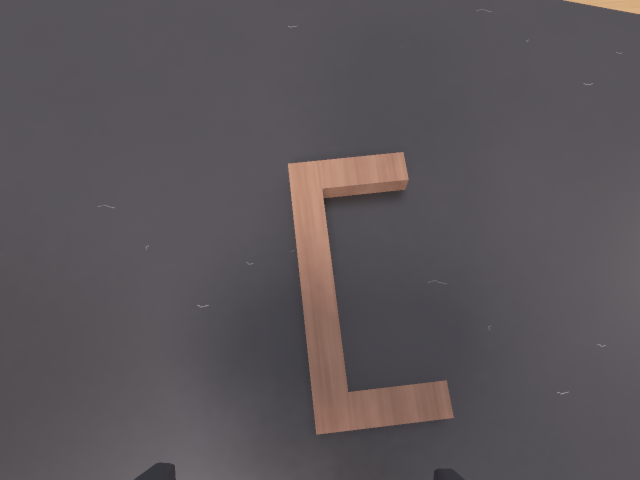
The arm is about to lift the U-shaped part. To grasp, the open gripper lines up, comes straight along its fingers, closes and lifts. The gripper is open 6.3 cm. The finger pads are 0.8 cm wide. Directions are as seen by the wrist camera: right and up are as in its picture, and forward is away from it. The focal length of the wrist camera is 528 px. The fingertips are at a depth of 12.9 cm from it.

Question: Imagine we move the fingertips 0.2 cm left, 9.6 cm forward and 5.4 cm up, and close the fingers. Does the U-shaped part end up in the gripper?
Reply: No.

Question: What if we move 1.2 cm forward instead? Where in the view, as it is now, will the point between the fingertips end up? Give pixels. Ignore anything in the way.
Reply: [304, 457]

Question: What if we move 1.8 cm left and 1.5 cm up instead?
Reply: [229, 414]

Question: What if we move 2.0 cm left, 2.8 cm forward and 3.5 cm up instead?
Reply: [238, 316]

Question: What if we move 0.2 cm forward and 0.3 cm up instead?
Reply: [304, 460]

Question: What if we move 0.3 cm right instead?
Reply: [317, 477]

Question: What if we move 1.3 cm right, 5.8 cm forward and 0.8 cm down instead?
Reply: [346, 425]
